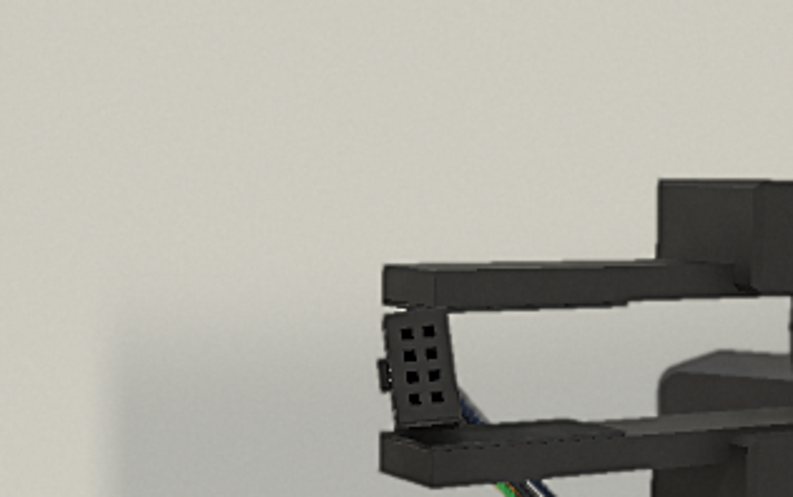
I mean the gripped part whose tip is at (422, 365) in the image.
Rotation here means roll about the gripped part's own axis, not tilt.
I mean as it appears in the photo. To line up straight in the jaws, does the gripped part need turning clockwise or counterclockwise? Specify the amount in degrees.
8° clockwise
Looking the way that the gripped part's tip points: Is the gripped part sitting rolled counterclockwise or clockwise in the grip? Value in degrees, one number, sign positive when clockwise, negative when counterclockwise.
8
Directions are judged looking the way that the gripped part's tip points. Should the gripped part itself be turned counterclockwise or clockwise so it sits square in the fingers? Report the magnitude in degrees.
8° counterclockwise
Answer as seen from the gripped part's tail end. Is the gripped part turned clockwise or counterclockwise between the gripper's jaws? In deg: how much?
8° clockwise
